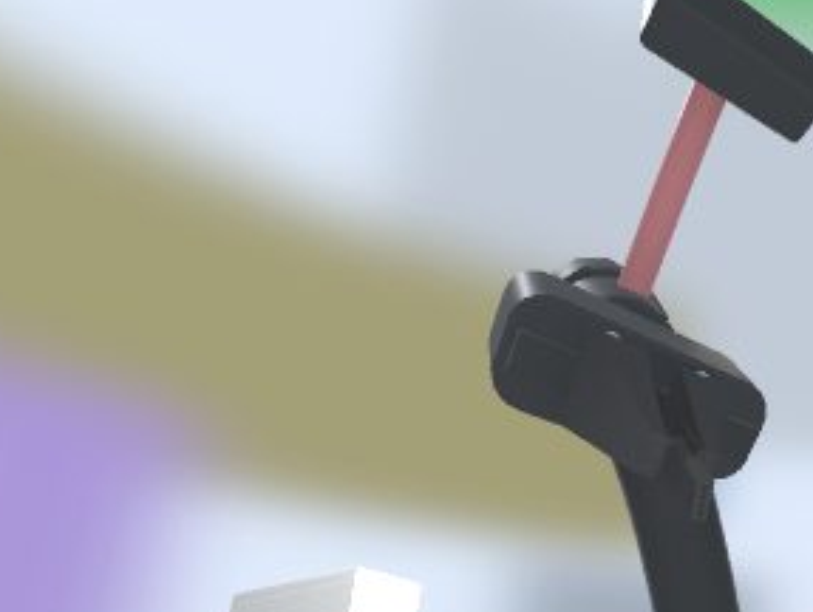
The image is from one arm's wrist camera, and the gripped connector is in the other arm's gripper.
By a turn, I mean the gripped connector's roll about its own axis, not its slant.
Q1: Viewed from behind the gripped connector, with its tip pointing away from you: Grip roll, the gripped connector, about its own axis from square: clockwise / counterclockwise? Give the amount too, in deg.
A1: 13° clockwise
